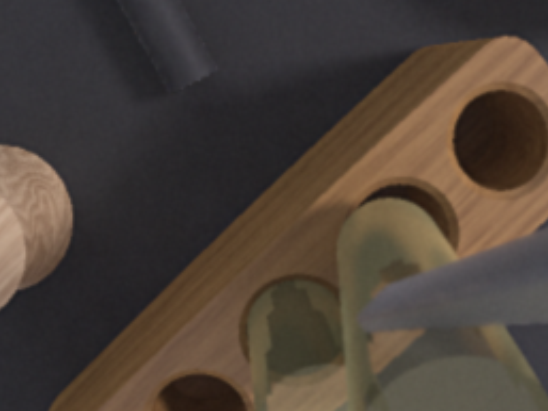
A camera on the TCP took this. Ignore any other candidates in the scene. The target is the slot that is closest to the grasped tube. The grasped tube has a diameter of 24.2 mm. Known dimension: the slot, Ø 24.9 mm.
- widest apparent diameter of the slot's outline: 103 px
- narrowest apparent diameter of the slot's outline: 100 px
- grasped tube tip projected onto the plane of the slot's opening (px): (383, 243)
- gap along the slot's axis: 6.8 mm

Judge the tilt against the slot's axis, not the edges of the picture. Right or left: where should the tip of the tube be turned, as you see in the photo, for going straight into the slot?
left
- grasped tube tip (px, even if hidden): (389, 249)

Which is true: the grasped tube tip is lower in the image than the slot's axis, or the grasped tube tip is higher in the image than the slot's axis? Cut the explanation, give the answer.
lower
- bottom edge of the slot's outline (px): (398, 286)
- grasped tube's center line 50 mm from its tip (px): (412, 314)
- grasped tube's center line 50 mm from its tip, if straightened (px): (444, 309)
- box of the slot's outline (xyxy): [350, 184, 451, 286]
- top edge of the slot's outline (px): (403, 184)
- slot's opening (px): (401, 236)

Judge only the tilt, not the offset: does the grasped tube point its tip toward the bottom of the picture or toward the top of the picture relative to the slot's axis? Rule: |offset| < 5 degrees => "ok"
ok
